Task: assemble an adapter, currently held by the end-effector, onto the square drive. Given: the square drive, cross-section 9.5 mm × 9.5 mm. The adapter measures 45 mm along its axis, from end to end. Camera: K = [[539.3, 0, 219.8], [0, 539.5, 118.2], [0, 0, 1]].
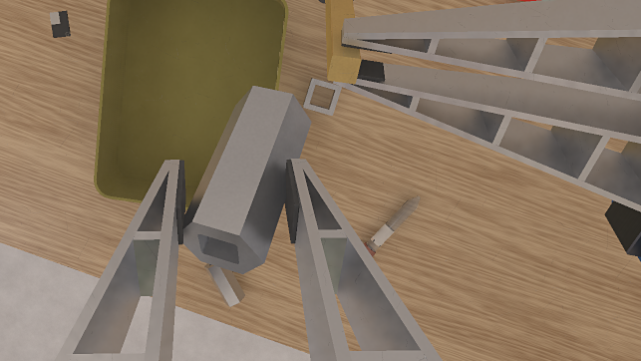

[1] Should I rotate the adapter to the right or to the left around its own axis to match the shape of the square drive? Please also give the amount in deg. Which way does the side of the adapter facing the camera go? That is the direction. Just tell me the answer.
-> Right, 4 degrees
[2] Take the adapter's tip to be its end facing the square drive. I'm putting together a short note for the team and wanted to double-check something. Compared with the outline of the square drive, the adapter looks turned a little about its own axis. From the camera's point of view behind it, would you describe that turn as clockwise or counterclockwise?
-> Counterclockwise
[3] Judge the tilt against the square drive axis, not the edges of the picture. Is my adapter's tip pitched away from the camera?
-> No.
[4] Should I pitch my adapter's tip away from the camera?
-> Yes.
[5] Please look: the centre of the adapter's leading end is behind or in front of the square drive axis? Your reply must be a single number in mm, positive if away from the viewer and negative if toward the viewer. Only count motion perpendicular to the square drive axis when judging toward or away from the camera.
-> -1.8
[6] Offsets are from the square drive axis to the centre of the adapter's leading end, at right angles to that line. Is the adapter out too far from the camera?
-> No
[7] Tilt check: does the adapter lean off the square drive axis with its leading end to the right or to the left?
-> Right
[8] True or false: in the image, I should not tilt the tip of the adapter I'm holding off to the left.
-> False
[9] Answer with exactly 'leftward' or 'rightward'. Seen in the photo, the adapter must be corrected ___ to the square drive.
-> rightward
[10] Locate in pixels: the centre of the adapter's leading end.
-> (273, 112)
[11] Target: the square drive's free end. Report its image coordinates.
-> (344, 69)
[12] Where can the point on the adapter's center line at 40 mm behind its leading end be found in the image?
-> (226, 230)
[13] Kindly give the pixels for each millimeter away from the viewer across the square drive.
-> 2.7
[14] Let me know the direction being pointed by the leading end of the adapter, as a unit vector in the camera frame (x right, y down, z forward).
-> [0.34, -0.72, 0.60]
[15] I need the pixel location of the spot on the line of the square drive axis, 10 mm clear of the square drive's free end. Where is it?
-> (345, 84)
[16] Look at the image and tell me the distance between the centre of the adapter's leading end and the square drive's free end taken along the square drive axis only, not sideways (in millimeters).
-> 30.0 mm
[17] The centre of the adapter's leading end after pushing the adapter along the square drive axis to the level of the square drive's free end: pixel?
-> (279, 64)
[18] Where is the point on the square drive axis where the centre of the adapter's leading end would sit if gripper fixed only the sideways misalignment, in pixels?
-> (348, 119)
